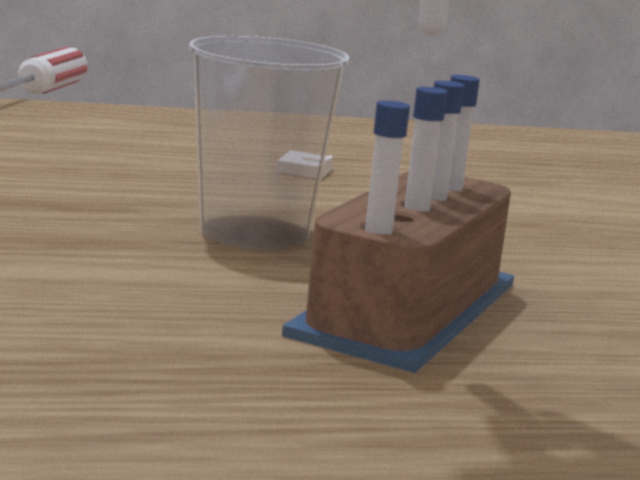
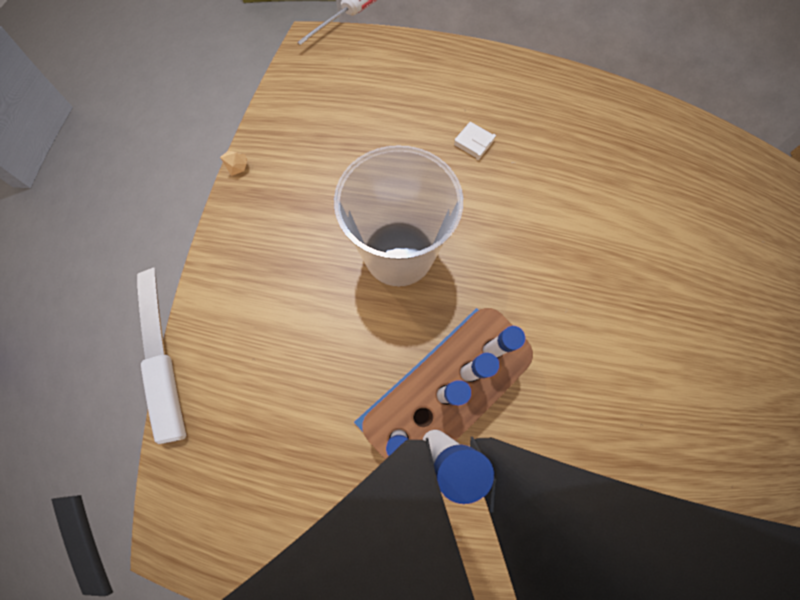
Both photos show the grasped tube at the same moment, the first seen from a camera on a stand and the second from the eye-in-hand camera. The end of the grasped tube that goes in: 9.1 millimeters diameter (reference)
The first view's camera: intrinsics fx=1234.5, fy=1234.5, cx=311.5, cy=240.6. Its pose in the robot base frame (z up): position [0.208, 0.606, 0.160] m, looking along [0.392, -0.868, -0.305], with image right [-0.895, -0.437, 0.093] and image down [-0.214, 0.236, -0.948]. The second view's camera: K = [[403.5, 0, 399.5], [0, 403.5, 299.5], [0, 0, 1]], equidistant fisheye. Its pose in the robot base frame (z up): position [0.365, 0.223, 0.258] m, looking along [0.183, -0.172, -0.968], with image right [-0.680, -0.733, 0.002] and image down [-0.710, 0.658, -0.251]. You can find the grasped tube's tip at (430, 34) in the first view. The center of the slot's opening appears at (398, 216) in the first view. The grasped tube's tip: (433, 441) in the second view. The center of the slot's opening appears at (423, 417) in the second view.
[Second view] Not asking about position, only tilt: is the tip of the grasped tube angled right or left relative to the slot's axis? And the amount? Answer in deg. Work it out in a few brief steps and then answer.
Tip at (433, 441)
50 mm back along its center line: (449, 459)
If it were straight, that would be at (450, 459)
The difference has a component of 0.8 px left
At about 3.92 px/mm, that's 0.8 / 3.92 = 0.2 mm
Its back end leans asin(0.2 / 50) = 0° that way
So: 0°
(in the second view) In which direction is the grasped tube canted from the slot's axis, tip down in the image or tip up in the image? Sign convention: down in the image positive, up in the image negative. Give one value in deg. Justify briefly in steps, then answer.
Tip at (433, 441)
50 mm back along its center line: (449, 459)
If it were straight, that would be at (450, 459)
The difference has a component of 0.1 px up in the image
At about 3.82 px/mm, that's 0.1 / 3.82 = 0.0 mm
Its back end leans asin(0.0 / 50) = 0° that way
So: 0
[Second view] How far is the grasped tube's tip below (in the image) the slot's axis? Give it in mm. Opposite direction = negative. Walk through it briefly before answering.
Tip at (433, 441), slot at (423, 417)
Gap along the axis ≈ 64.2 mm
Pushed straight in, it lands at (423, 429)
Its miss has a component of 12.5 px down in the image
Scale that way ≈ 1.85 px/mm
Offset = 12.5 / 1.85 = 6.8 mm
So: 6.8
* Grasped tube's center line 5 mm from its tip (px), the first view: (432, 18)
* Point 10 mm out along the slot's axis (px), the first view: (402, 188)
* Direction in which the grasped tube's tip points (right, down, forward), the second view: [0.00, 0.25, 0.97]
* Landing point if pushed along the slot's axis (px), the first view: (407, 222)
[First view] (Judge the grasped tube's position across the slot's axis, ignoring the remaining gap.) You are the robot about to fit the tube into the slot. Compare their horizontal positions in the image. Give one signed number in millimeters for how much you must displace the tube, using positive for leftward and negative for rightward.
+3.2 mm
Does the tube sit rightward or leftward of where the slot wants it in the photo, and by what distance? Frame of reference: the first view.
Rightward, 3.2 mm
